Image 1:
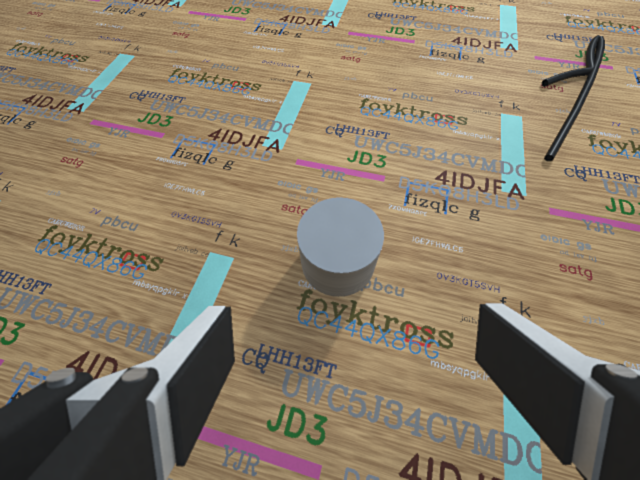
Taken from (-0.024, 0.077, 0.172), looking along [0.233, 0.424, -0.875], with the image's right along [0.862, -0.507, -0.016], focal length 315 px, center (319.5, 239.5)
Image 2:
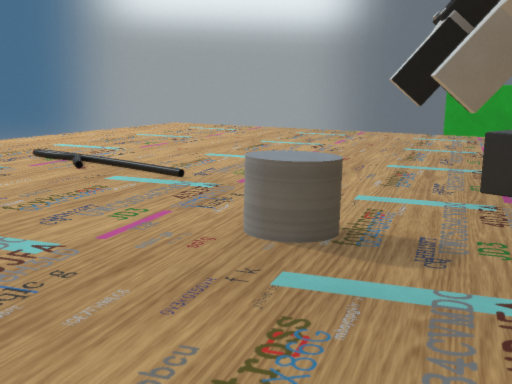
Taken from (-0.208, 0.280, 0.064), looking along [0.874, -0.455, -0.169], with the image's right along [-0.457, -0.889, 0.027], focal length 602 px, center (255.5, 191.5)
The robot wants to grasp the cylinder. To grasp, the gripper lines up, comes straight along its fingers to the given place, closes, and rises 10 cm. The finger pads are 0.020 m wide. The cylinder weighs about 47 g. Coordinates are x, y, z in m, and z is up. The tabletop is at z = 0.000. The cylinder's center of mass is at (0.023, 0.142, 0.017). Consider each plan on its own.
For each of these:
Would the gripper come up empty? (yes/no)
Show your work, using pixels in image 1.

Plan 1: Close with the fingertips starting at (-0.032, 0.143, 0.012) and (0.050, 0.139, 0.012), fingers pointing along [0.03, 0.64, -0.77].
Open fingertips: (249, 298) and (379, 234)
Their height above the table: 0.012 m
Way in: clear.
The fingers overlap it by 0.031 m from their tips.
Width at the pads: 0.043 m
Once gripped, the pads press on it head-on.
Weight: about 47 g
Center of mass: (339, 248)
The pads can hold that.
Answer: no

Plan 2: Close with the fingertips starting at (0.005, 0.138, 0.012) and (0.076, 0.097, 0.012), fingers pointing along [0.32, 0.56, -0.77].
Open fingertips: (313, 273) and (463, 271)
Their height above the table: 0.012 m
Way in: a finger hits the cylinder at (312, 264).
Answer: yes

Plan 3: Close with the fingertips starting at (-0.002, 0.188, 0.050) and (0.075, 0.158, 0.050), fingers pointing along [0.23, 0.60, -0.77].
Open fingertips: (250, 172) and (407, 150)
Their height above the table: 0.050 m
Way in: clear.
Between the pads: nothing. They close 0.014 m to the side of it.
Answer: yes

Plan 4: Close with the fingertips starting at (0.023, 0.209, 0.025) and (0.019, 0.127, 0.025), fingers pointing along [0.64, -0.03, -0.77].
Open fingertips: (282, 160) and (348, 266)
Their height above the table: 0.025 m
Way in: a finger hits the cylinder at (328, 270).
Answer: yes

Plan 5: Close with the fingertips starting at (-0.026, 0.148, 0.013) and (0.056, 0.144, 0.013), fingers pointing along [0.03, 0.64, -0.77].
Open fingertips: (253, 284) and (382, 223)
Their height above the table: 0.013 m
Way in: clear.
The fingers overlap it by 0.034 m from their tips.
Width at the pads: 0.043 m
Once gripped, the pads press on it head-on.
Weight: about 47 g
Center of mass: (339, 248)
The pads can hold that.
Answer: no
